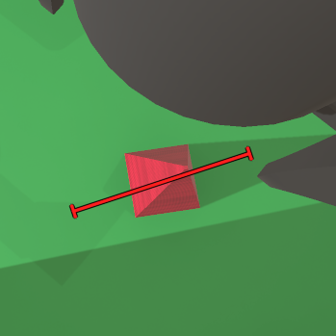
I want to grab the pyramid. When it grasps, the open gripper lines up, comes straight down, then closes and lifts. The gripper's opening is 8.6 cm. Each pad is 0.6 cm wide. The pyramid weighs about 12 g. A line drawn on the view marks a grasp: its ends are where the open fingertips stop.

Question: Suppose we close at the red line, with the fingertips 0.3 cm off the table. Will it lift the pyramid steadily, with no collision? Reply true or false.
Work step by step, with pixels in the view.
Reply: Open fingertips: (73, 211) and (249, 153)
Way in: clear.
The fingers overlap it by 3.9 cm from their tips.
Width at the pads: 2.8 cm
Once gripped, the pads press on it about 20° from head-on.
Weight: about 12 g
Center of mass: (167, 177), 0.1 cm horizontally from the middle of where it's gripped
The pads can hold that.
Answer: true
